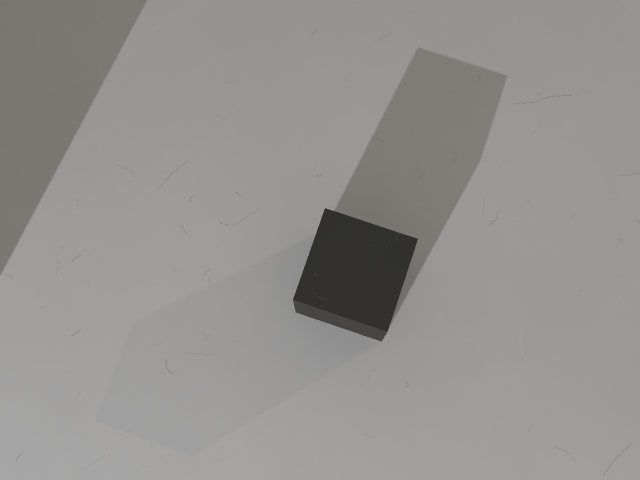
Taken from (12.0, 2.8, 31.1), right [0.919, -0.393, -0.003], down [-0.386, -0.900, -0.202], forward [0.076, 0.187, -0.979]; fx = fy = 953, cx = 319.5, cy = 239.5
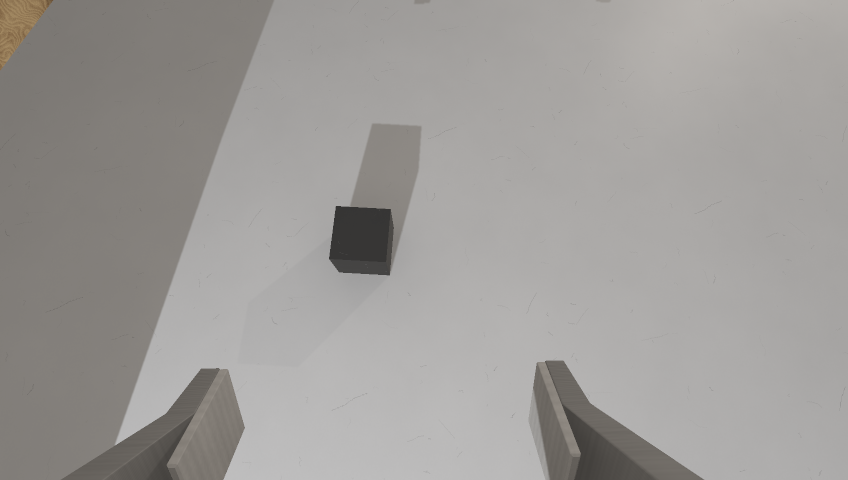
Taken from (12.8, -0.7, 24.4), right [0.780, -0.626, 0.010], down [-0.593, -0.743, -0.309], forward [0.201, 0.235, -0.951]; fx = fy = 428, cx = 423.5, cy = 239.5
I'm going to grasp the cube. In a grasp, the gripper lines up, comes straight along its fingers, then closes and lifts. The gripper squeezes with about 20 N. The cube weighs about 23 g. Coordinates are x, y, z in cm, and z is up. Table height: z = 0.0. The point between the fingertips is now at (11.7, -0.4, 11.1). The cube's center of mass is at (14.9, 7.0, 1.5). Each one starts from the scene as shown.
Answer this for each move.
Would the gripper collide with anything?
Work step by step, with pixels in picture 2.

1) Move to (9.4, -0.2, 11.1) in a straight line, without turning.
Path of the gripper's tip: (385, 395) to (314, 443)
Height above the table: 11.1 cm to 11.1 cm
Nothing is in the way.
Answer: No

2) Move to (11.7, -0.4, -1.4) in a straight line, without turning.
Path of the gripper's tip: (385, 395) to (402, 387)
Height above the table: 11.1 cm to -1.4 cm
After 10.3 cm, a finger hits the table at (306, 406).
Answer: Yes

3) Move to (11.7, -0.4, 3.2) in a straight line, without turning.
Path of the gripper's tip: (385, 395) to (398, 389)
Height above the table: 11.1 cm to 3.2 cm
Nothing is in the way.
Answer: No
